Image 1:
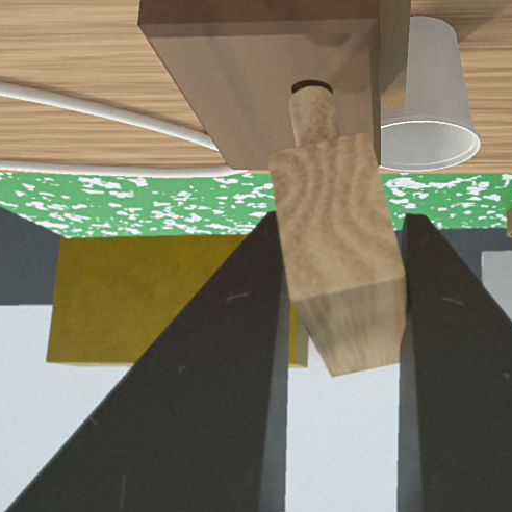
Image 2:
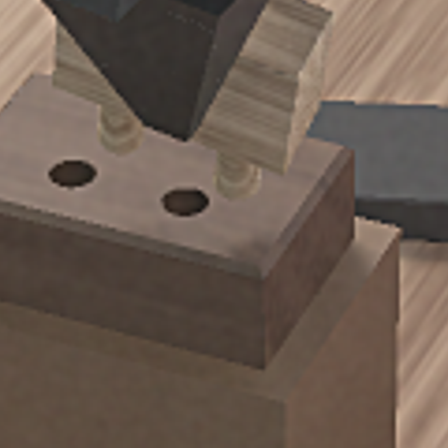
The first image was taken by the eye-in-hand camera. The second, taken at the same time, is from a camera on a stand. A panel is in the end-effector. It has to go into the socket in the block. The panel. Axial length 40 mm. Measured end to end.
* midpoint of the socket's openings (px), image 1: [317, 115]
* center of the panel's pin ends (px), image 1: [319, 135]
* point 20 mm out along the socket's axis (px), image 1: [315, 208]
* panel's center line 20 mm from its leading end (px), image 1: [338, 228]
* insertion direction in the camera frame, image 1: [0.02, -0.97, 0.23]
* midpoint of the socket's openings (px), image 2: [128, 187]
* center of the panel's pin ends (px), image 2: [177, 161]
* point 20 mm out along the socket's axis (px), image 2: [124, 87]
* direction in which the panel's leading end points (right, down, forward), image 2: [-0.10, 0.52, 0.85]
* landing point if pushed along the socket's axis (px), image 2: [179, 206]
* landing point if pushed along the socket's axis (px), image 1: [320, 91]
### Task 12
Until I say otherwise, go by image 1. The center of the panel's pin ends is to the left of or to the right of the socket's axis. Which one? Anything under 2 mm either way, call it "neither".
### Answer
neither
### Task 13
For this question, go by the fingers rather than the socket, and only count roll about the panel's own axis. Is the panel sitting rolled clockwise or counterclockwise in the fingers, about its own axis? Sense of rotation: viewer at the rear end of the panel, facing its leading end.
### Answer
counterclockwise
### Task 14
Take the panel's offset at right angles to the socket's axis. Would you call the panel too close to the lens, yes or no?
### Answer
Yes
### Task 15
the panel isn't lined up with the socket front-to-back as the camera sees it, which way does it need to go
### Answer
back, away from the camera
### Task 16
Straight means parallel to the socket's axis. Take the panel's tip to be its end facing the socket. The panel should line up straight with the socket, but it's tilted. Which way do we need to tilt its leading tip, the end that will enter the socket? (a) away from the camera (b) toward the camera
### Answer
b
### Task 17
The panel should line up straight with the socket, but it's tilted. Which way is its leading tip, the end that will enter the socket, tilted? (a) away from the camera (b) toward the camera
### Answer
a
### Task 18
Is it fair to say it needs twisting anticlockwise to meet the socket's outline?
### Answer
No
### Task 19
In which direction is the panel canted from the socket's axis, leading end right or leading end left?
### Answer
left
